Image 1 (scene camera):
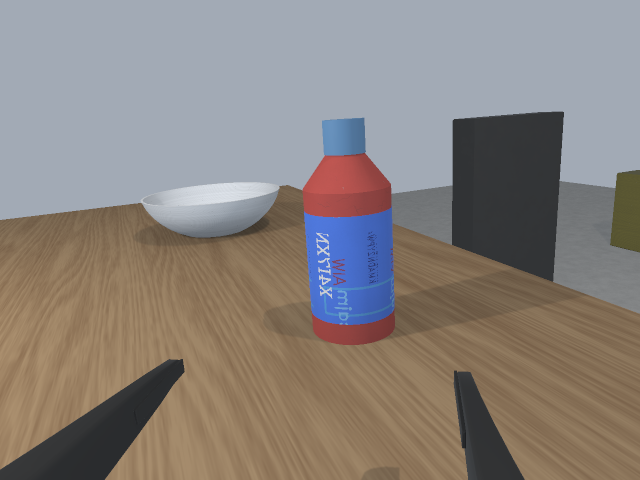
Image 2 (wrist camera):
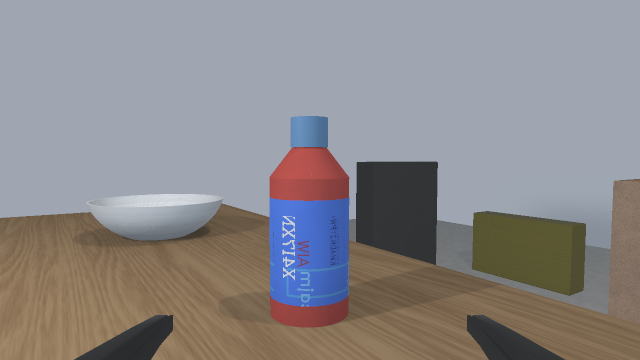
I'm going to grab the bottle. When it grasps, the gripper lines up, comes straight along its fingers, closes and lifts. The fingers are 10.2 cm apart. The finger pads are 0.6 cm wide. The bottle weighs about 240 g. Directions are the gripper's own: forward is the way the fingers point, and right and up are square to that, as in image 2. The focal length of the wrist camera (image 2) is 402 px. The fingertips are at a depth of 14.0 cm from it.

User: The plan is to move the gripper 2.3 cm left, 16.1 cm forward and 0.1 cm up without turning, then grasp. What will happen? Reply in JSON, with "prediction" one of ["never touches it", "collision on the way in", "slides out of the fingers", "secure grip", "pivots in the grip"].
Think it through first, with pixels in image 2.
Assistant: Open fingertips: (220, 232) and (357, 233)
Their height above the table: 6.2 cm
Way in: clear.
The fingers overlap it by 2.4 cm from their tips.
Width at the pads: 5.7 cm
Once gripped, the pads press on it about 15° from head-on.
Weight: about 240 g
Center of mass: (309, 232)
The pads can hold that.
Answer: {"prediction": "secure grip"}

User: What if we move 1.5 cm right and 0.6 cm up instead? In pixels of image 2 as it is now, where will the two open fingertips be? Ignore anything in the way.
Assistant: (214, 304) and (509, 304)

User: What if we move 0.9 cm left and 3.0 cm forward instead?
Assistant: (177, 292) and (419, 293)

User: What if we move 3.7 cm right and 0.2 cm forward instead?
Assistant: (280, 319) and (569, 320)
